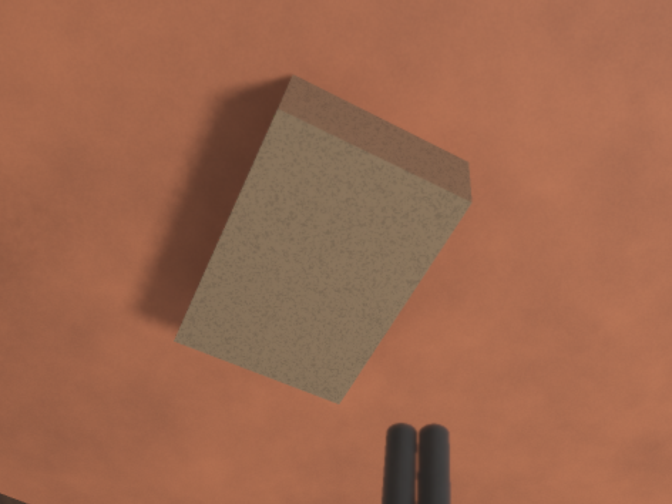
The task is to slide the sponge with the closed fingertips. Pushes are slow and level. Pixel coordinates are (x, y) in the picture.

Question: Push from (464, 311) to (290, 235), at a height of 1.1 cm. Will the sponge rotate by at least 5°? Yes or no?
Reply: No
